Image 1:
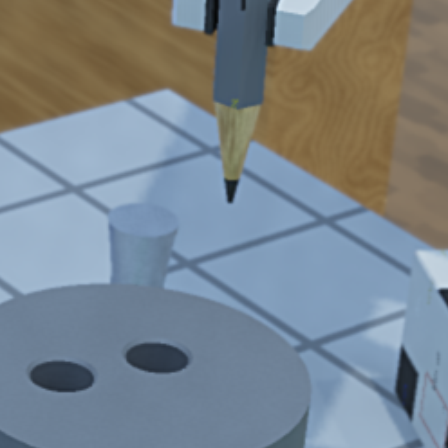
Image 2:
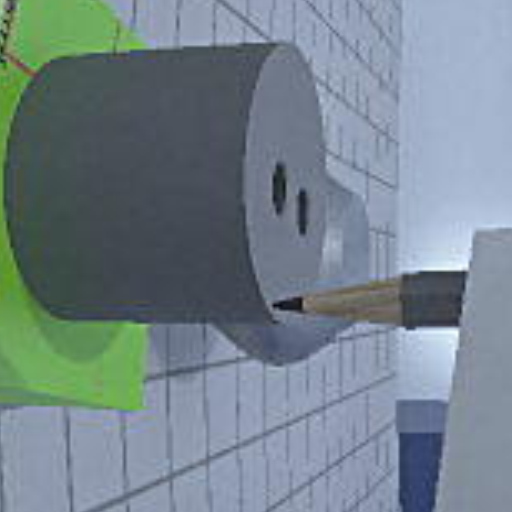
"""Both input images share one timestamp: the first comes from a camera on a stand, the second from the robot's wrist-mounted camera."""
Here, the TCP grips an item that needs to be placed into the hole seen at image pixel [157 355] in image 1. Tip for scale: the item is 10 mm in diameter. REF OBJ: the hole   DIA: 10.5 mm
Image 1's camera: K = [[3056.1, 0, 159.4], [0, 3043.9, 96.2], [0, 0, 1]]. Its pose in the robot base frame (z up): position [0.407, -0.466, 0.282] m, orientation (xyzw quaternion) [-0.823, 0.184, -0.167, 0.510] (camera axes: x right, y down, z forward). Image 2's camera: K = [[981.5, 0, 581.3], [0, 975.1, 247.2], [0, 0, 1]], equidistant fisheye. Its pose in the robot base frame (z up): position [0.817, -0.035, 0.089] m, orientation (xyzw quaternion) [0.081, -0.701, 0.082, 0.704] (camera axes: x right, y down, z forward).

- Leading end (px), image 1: (230, 202)
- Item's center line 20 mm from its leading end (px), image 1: (237, 103)
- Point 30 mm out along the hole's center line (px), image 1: (173, 194)
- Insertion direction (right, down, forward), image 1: [-0.09, 0.90, 0.42]
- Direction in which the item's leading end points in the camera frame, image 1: [-0.05, 0.87, 0.49]
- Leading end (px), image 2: (272, 305)
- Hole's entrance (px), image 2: (281, 189)
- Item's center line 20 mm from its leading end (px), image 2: (392, 301)
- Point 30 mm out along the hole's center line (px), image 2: (427, 187)
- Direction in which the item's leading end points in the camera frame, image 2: [-1.00, 0.04, -0.08]
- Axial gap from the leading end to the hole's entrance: 9 mm
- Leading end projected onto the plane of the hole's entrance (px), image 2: (219, 304)
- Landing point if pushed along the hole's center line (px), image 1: (224, 249)
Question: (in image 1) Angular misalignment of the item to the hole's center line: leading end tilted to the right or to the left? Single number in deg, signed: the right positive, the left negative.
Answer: 2
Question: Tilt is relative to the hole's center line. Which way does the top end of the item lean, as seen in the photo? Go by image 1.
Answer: Left
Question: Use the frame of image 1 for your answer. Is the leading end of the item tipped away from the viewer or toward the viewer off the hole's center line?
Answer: Away
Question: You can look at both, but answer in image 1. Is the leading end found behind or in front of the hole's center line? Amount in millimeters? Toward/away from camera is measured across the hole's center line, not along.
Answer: Behind, 40 mm
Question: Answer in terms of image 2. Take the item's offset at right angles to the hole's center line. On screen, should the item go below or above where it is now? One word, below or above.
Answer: above
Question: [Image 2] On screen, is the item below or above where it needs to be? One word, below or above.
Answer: below
